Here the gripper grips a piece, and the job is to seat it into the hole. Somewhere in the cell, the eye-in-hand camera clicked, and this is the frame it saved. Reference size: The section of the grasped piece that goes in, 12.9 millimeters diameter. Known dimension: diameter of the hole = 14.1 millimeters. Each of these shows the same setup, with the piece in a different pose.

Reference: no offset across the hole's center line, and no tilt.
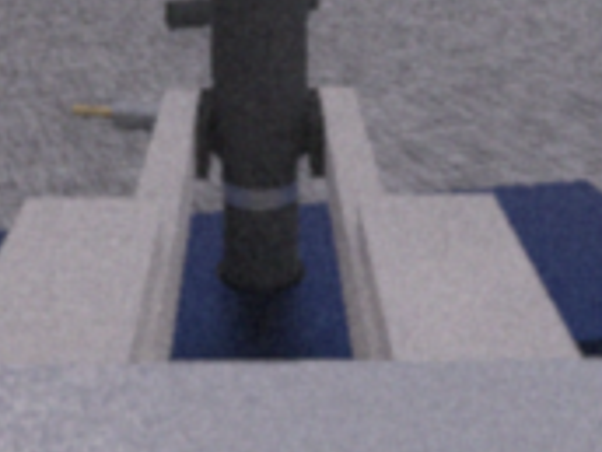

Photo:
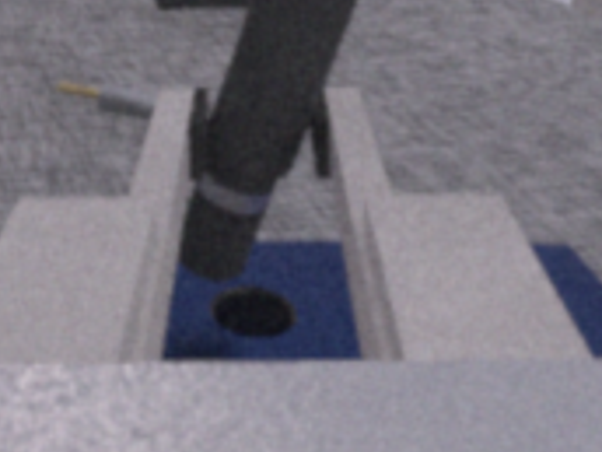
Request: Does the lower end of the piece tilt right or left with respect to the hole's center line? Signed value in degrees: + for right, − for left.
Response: -12
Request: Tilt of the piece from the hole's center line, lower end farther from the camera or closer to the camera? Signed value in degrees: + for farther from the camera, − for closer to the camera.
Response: +4

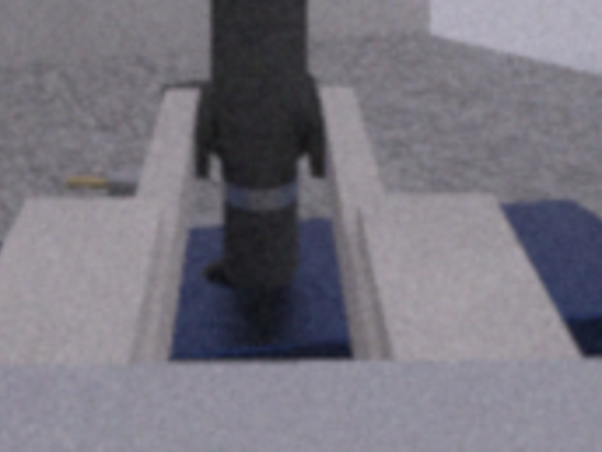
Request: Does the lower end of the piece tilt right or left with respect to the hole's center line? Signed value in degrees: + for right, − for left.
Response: 0
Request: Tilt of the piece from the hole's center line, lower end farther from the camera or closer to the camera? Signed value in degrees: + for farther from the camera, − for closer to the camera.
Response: +7

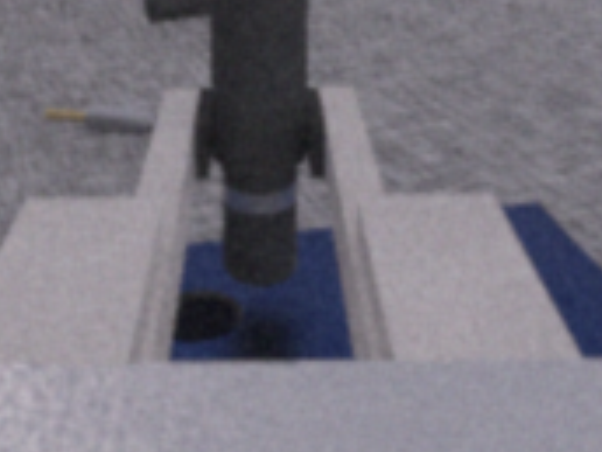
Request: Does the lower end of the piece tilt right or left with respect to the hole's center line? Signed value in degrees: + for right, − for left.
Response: -1
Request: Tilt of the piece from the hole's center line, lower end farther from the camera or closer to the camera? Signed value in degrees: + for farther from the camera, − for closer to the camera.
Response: +4

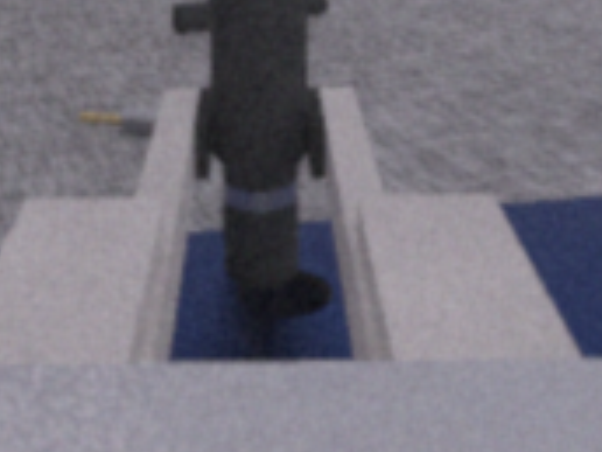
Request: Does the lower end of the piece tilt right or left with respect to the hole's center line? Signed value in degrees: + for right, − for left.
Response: 0
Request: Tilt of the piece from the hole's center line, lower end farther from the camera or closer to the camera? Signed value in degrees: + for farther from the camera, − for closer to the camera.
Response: +2

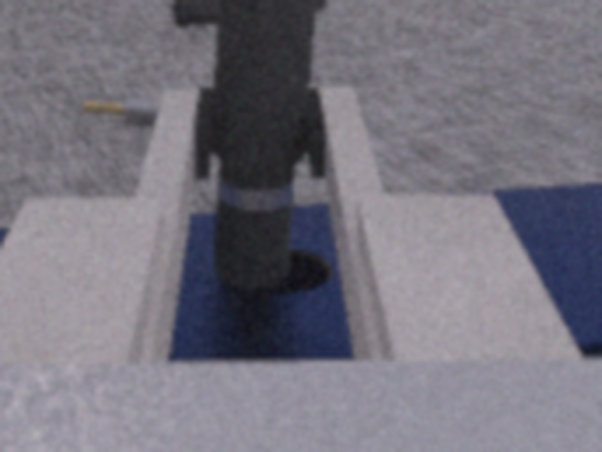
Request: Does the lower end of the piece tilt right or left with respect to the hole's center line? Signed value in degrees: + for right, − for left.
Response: -3
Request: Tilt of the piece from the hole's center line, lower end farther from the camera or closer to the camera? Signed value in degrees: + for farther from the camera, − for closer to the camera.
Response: +1

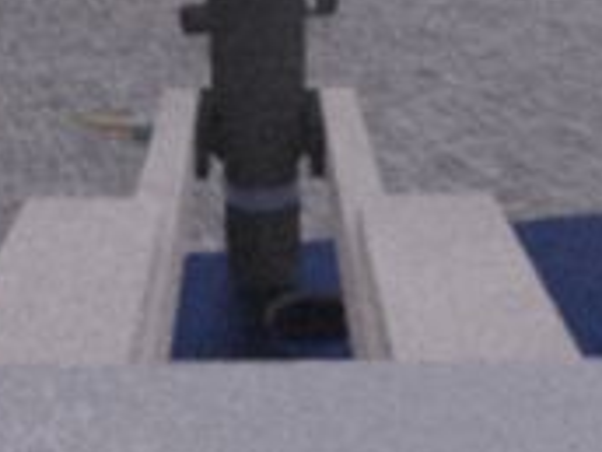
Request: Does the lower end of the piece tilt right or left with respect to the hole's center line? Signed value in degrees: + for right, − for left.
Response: +1
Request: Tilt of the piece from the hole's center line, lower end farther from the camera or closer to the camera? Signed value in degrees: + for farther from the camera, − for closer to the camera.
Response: +1
